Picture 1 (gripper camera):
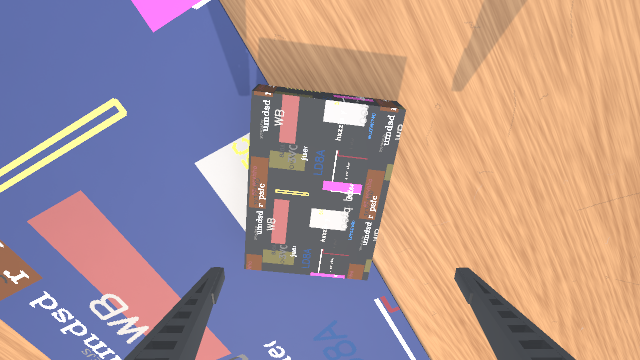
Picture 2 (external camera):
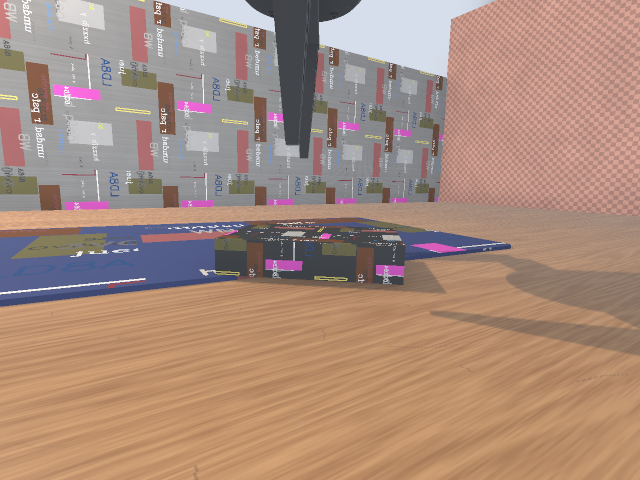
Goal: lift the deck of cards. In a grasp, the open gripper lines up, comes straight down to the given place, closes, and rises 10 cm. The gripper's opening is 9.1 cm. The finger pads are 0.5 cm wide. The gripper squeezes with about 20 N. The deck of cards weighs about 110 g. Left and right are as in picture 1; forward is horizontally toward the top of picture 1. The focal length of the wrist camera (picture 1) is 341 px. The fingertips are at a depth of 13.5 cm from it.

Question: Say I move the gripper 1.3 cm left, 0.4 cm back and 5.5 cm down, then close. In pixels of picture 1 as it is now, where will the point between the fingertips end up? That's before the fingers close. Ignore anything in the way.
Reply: (309, 212)

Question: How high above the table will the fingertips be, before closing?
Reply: 1.0 cm

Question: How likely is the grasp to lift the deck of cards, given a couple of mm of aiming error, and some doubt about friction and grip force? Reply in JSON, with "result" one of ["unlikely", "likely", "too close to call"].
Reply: {"result": "likely"}

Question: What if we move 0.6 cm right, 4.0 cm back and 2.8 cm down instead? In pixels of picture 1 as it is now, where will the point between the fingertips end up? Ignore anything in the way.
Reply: (346, 299)

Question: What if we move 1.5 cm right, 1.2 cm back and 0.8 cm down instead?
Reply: (372, 283)

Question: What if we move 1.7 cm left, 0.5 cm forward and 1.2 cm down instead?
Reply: (298, 244)

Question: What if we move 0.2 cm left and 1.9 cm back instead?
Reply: (334, 309)

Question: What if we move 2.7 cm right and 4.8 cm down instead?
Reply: (385, 212)

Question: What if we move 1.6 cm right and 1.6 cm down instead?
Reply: (374, 248)

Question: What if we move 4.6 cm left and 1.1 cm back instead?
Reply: (226, 296)
